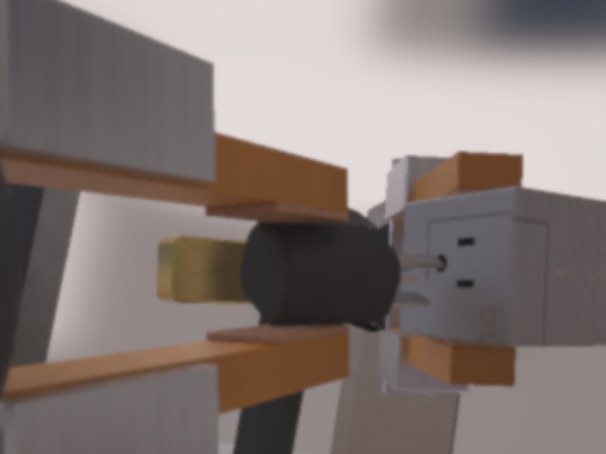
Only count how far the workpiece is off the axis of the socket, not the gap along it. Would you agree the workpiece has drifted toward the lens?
No
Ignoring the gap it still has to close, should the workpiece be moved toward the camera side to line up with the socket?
Yes
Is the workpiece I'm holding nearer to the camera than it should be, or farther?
It's farther than it should be.
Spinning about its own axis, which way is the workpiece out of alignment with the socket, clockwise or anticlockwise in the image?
It's out clockwise.
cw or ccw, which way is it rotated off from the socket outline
cw
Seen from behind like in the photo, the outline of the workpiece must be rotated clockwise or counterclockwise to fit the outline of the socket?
counterclockwise
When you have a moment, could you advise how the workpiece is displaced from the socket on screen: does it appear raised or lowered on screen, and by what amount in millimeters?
Lowered, 3.6 mm
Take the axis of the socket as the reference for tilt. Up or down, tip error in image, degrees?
Up 3°
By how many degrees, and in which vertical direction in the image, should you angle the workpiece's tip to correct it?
3° down
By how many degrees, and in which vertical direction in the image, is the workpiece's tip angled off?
3° up
